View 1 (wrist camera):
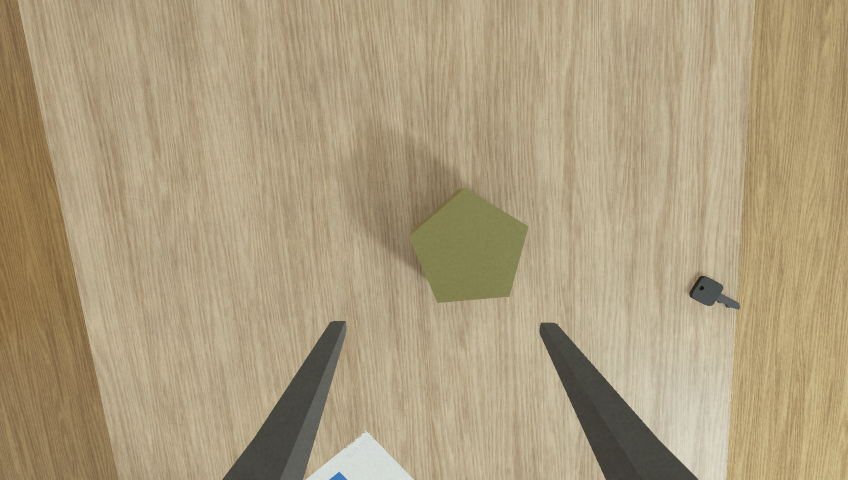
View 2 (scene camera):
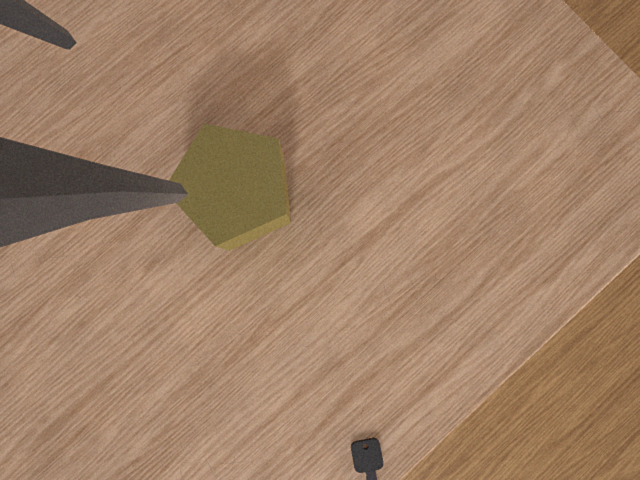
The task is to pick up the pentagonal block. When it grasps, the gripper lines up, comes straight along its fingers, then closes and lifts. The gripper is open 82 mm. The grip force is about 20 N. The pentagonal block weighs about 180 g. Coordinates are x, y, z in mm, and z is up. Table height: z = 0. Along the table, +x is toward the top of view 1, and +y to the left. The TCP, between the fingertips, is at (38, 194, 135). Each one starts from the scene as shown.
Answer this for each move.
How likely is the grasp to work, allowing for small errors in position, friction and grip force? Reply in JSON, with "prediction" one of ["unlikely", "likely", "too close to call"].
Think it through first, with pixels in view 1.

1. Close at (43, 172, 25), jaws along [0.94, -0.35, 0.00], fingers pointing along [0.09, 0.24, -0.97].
Open fingertips: (443, 312) and (482, 212)
Their height above the table: 25 mm
Way in: a finger hits the pentagonal block at (501, 210).
Answer: {"prediction": "unlikely"}

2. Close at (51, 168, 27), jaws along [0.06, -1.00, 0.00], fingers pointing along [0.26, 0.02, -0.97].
Open fingertips: (414, 255) and (523, 248)
Their height above the table: 27 mm
Way in: clear.
The fingers overlap it by 19 mm from their tips.
Width at the pads: 72 mm
Once gripped, the pads press on it about 20° from head-on.
Weight: about 180 g
Center of mass: (465, 246)
The pads can hold that.
Answer: {"prediction": "likely"}

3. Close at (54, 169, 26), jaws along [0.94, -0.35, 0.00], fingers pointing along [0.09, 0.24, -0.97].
Open fingertips: (447, 297) and (487, 196)
Their height above the table: 26 mm
Way in: clear.
The fingers overlap it by 20 mm from their tips.
Width at the pads: 74 mm
Once gripped, the pads press on it about 20° from head-on.
Weight: about 180 g
Center of mass: (465, 246)
The pads can hold that.
Answer: {"prediction": "likely"}
